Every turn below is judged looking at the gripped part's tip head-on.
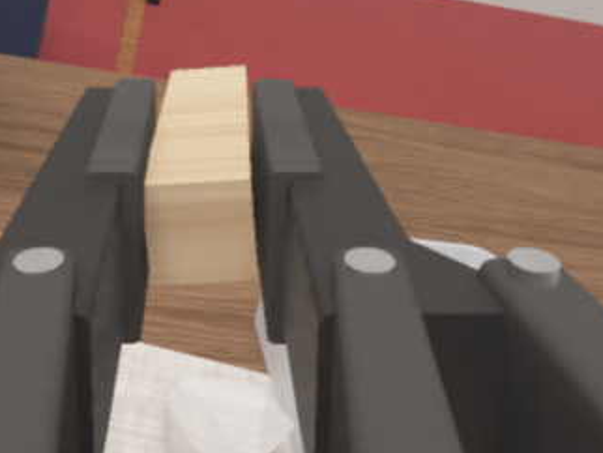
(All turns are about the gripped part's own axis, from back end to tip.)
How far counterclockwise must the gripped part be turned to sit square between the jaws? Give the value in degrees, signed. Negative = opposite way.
5
